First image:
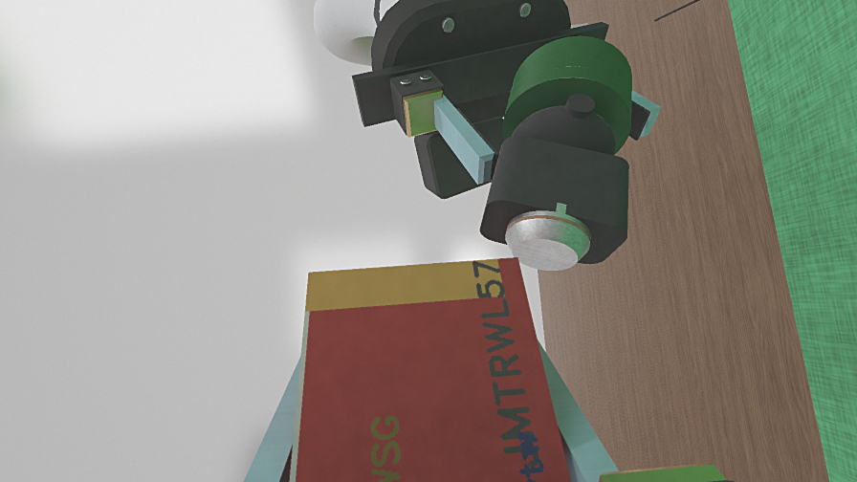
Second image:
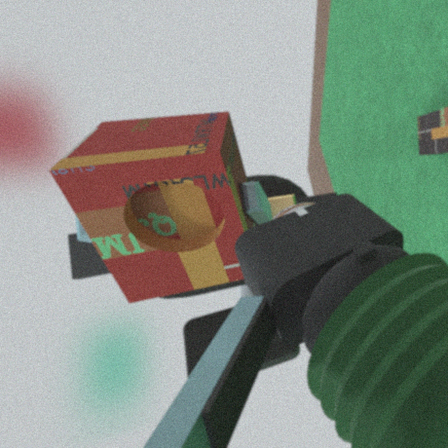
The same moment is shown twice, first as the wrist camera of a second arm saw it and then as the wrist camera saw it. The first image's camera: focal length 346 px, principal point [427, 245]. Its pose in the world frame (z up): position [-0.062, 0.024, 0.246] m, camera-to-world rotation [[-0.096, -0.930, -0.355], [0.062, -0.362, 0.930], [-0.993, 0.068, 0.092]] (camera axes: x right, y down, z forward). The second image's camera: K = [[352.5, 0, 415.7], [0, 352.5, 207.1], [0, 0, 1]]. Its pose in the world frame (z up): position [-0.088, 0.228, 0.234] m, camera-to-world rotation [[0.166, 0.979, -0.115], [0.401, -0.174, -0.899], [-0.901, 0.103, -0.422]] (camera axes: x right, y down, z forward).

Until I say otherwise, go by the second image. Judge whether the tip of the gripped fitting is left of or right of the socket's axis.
Right
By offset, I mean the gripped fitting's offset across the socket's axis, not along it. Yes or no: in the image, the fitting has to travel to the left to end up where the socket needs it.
Yes
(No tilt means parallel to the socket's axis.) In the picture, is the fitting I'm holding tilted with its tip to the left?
Yes
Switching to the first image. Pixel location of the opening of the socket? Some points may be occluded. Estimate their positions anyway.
[427, 312]
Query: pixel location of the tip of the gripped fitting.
[543, 255]
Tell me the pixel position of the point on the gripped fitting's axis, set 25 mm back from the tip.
[554, 185]
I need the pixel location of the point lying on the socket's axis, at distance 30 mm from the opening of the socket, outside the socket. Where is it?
[419, 216]
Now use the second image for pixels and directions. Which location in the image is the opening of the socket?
[176, 218]
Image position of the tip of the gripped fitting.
[294, 229]
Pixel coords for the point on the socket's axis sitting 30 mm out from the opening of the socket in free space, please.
[153, 286]
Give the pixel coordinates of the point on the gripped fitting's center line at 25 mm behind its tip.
[336, 273]
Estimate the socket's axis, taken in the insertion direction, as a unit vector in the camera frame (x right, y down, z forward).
[-0.35, -0.51, 0.79]
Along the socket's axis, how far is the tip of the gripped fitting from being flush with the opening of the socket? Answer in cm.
1.21 cm
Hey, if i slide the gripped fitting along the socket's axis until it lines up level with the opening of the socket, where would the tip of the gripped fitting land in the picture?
[291, 209]
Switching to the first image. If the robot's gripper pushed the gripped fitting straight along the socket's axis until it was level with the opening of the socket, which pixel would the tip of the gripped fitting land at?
[555, 297]
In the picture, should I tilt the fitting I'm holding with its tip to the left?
No
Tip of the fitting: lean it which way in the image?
Right
